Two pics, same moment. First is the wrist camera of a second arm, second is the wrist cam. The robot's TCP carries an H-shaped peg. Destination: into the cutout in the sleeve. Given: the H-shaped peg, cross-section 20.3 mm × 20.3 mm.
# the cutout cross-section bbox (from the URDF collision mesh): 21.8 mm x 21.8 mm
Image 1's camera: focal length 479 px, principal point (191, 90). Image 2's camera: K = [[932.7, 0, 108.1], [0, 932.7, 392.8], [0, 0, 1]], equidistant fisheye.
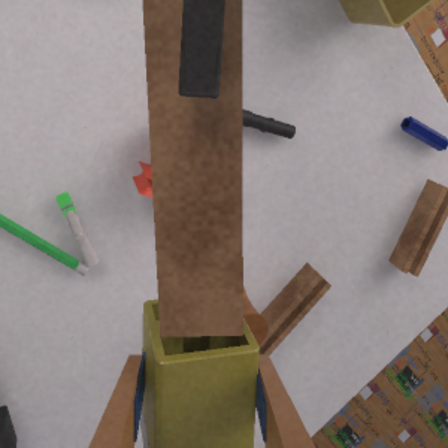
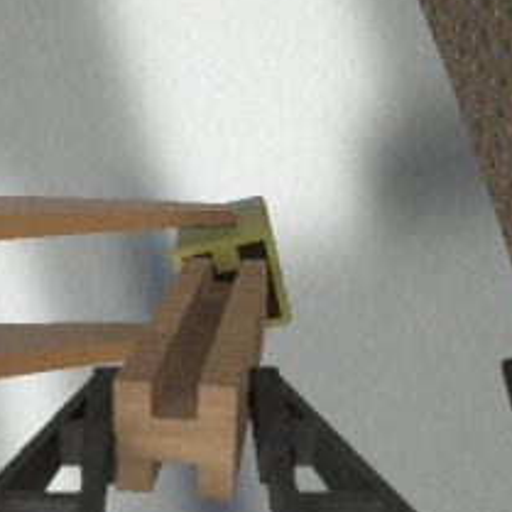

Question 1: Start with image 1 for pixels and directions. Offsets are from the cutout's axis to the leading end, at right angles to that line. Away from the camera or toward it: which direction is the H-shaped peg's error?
Toward the camera.
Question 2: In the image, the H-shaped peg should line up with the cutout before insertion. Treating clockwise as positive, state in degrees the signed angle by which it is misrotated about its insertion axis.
+14°
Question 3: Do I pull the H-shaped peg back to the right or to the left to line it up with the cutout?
left
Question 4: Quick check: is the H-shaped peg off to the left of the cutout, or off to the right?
It's off to the right.
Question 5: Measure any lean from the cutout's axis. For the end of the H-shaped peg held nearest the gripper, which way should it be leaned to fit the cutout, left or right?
right
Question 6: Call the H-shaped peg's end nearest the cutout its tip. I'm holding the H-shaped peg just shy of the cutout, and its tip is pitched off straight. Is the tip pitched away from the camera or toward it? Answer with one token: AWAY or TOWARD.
AWAY
